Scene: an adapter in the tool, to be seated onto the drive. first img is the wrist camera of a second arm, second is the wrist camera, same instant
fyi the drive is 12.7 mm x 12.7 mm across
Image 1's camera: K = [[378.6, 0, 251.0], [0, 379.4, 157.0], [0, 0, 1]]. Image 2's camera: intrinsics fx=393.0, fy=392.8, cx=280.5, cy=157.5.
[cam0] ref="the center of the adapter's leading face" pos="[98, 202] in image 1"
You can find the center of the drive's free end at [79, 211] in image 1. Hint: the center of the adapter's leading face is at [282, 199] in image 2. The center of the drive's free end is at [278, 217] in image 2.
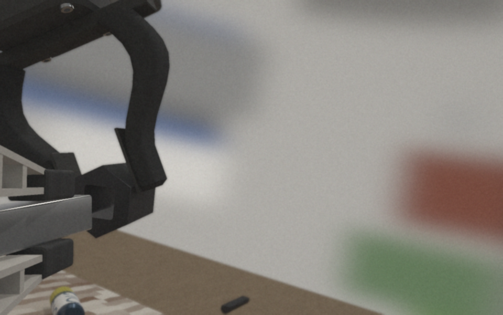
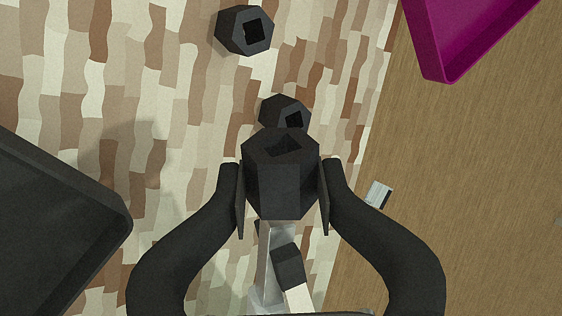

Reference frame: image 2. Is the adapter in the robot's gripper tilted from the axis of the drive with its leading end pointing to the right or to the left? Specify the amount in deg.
Right, 6.3°
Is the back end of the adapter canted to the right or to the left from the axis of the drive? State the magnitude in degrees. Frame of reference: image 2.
Left, 6.3°
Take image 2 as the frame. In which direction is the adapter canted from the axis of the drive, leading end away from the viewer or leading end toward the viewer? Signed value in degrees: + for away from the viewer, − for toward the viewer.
4.1
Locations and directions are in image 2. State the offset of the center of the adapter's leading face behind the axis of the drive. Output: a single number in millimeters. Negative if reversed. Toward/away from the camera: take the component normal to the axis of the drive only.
-1.8
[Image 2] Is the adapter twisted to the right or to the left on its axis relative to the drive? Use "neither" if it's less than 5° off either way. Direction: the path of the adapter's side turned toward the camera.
Right
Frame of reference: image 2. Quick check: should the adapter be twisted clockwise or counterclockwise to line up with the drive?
clockwise
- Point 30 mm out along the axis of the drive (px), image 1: [124, 201]
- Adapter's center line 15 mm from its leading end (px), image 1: [116, 197]
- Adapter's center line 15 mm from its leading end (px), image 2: [280, 170]
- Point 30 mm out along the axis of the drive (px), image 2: [283, 159]
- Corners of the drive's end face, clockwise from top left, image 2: [262, 212], [284, 208], [293, 223], [270, 227]
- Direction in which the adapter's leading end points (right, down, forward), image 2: [0.03, 0.83, 0.56]
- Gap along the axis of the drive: 11.5 mm
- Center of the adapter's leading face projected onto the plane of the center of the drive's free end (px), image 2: [279, 220]
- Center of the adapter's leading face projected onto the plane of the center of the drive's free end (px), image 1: [79, 206]
